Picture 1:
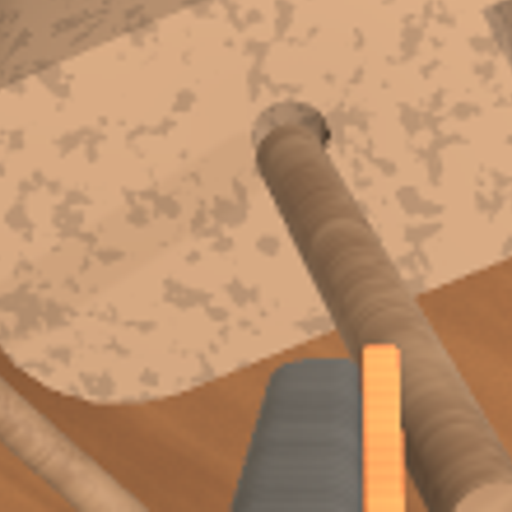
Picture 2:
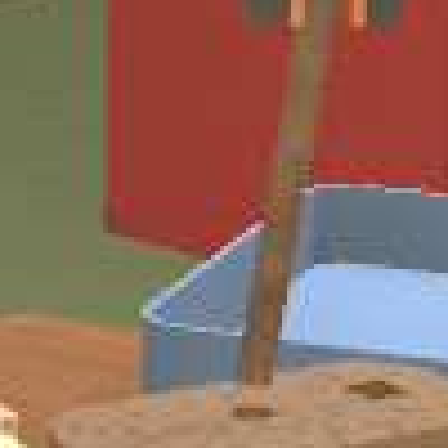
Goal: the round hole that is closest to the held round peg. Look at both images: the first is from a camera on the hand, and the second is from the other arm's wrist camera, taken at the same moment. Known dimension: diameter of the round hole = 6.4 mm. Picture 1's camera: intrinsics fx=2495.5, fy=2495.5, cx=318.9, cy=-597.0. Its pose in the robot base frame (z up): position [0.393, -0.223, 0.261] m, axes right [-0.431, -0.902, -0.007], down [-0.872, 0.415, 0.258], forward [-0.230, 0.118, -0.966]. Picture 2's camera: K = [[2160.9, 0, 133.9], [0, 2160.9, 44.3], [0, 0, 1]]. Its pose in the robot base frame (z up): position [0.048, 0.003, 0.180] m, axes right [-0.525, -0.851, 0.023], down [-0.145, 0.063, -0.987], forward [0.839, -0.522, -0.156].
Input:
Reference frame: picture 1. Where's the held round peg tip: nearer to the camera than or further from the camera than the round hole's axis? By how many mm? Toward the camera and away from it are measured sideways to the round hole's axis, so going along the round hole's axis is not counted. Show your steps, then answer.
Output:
Picture 1: leading end at (289,157), round hole at (290,135)
Picture 2: leading end at (252,385), round hole at (252,412)
Let g be the gap along the axis, d the offset away from picture 1's camera, and s the offset to the right in picture 1
s ≈ 0.0 mm
In picture 1 it looks 1.7 mm out along the axis: 0.52 g + 0.85 d = 1.7
In picture 2 it looks 3.9 mm out along the axis: 0.95 g - 0.31 d + 0.04 s = 3.9
Solving: g = 4.0 mm, d = -0.4 mm
So: Nearer, 0.4 mm
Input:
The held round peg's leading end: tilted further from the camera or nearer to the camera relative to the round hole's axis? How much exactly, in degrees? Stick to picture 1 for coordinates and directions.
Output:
Further, 15°
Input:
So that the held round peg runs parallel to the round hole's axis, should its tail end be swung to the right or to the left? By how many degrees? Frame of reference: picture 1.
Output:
Left, 10°
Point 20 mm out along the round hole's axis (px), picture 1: (285,281)
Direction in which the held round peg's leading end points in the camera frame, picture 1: [-0.18, 0.00, 0.98]
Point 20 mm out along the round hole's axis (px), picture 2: (257,278)
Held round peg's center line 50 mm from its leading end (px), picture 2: (310,48)
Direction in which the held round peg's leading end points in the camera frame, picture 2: [-0.18, 0.98, -0.12]
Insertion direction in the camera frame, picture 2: [-0.02, 0.99, 0.16]
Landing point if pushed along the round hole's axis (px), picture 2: (252,411)
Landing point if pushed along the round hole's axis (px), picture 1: (290,130)
